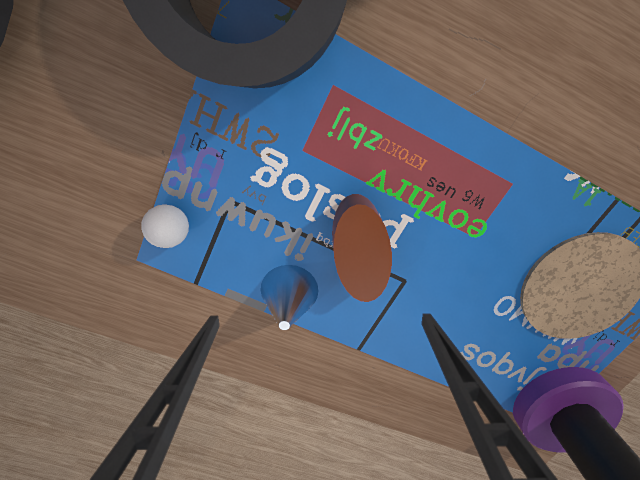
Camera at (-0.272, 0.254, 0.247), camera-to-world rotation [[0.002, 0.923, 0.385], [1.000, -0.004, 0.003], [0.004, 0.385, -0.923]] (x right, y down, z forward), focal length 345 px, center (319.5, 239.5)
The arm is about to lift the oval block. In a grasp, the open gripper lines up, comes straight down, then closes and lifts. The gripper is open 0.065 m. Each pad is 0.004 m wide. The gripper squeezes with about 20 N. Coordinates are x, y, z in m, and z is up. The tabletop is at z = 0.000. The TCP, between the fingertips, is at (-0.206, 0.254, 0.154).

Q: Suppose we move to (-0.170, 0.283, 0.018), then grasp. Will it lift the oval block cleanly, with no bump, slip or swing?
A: Yes
